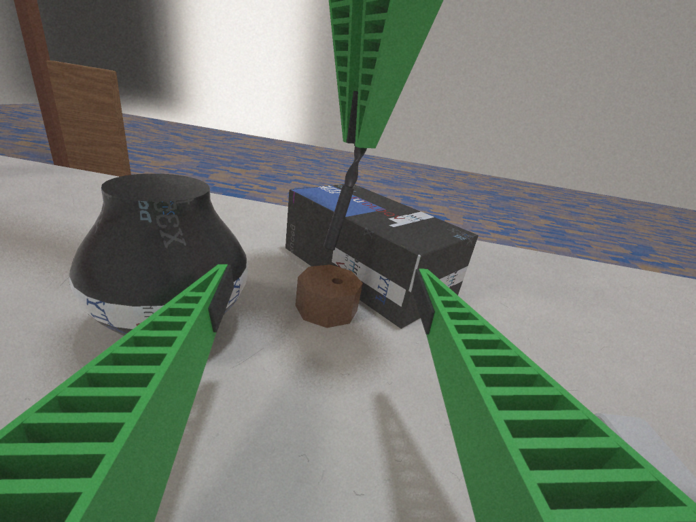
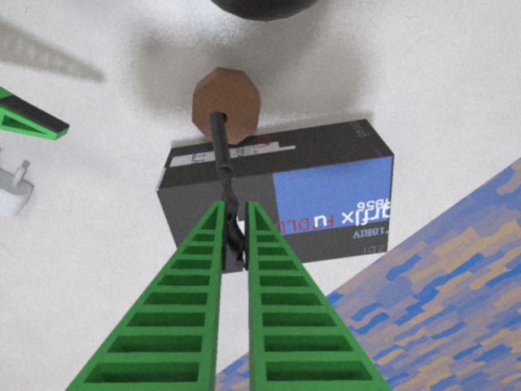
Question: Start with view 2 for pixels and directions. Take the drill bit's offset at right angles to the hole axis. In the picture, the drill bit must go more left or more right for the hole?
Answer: More right
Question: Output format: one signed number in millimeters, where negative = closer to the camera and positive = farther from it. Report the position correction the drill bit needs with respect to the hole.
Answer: 10.7
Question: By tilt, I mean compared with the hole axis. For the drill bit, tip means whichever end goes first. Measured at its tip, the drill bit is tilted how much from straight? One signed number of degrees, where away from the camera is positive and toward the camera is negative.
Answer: -16°
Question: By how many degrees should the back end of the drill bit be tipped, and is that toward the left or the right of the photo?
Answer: 12°, toward the left.
